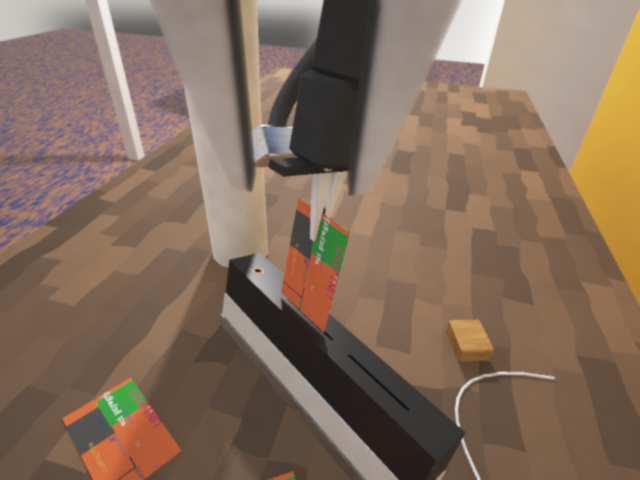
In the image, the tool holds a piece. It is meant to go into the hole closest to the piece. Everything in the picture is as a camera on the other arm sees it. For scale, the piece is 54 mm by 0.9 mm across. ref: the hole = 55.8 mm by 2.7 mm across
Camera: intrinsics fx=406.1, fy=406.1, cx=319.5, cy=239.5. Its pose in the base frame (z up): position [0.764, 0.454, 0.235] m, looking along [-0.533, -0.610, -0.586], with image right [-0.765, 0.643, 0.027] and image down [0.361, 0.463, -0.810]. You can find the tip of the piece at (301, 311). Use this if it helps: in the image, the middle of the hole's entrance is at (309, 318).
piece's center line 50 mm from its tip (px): (313, 257)
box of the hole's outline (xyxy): [286, 298, 333, 340]
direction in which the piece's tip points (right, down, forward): [-0.19, 0.86, 0.46]
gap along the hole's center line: 3 mm
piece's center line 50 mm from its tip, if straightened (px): (313, 257)
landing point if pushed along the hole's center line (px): (300, 314)
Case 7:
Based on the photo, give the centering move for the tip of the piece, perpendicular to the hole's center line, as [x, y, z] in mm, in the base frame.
[-2.7, 6.9, -0.6]
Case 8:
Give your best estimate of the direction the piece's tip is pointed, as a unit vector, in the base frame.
[0.21, -0.01, -0.98]
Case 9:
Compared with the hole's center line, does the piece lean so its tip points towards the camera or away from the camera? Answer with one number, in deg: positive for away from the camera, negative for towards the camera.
1
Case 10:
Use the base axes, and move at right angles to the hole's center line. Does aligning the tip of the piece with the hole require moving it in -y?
no
